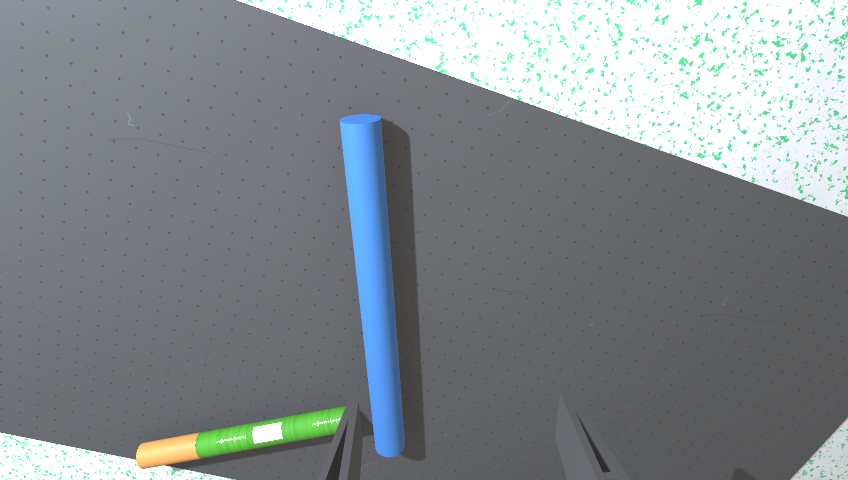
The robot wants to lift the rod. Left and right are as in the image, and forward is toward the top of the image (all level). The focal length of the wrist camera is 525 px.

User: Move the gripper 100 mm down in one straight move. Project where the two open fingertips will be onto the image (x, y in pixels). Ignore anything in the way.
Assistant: (379, 245) and (498, 241)

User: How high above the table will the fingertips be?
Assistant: 57 mm

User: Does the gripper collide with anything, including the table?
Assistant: No.
